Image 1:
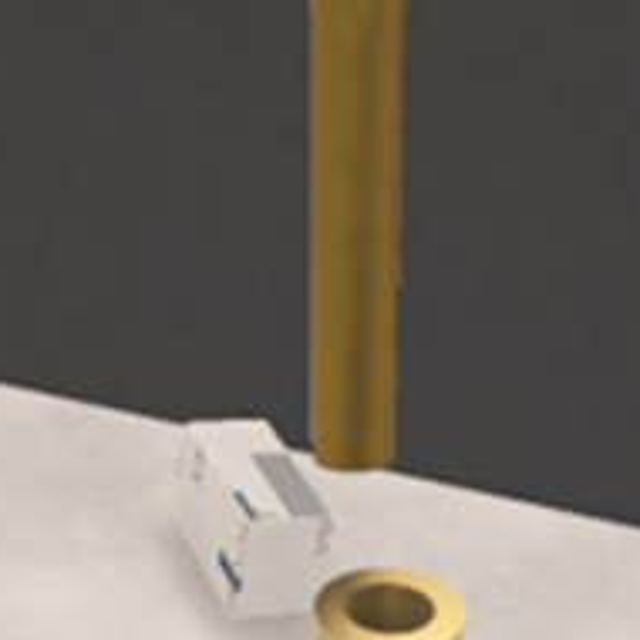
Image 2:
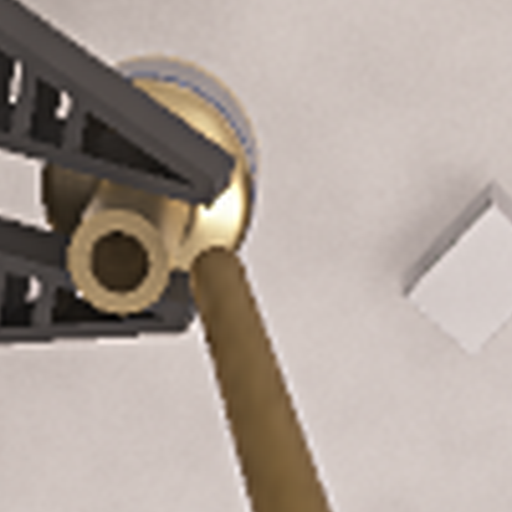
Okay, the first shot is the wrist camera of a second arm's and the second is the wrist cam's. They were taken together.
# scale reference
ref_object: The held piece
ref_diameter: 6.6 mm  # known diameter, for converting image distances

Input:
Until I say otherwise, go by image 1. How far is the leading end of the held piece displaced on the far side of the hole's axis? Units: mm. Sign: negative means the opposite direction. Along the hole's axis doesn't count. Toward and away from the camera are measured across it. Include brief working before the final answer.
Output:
Image 1: tip at [352, 459], hole at [389, 608]
Image 2: tip at [217, 274], hole at [119, 262]
Let g be the gap along the axis, d the offset away from image 1's camera, and s the offset to the right in image 1
s ≈ -3.7 mm
In image 1 it looks 11.8 mm out along the axis: 0.83 g + 0.56 d + 0.01 s = 11.8
In image 2 it looks 10.7 mm across the axis (right is positive): 0.99 d + 0.16 s = 10.7
Solving: g = 6.6 mm, d = 11.4 mm
Final answer: 11.4
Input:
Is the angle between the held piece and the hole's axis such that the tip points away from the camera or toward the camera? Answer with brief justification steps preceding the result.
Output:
If it were straight, the held piece would be seen about 62° from end-on
It's seen about 70° from end-on
Its rear end leans 70 - 62 = 8° away from the camera, so its tip points toward the camera
Final answer: Toward
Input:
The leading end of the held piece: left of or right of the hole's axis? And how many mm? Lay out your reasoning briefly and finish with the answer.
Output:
Tip at [352, 459], hole at [389, 608]
Gap along the axis ≈ 6.6 mm
Pushed straight in, it lands at [349, 529]
Its miss has a component of 45.5 px left
Scale that way ≈ 12.24 px/mm
Offset = 45.5 / 12.24 = 3.7 mm
Final answer: 3.7 mm left
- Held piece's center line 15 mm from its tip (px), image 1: [355, 266]
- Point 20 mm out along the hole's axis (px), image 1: [408, 364]
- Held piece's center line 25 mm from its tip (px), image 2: [236, 335]
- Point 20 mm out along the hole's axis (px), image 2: [100, 308]
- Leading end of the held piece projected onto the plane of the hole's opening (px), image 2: [220, 260]
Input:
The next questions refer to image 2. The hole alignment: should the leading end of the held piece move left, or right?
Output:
Left
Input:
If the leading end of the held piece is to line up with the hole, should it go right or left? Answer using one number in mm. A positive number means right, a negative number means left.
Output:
-12.1
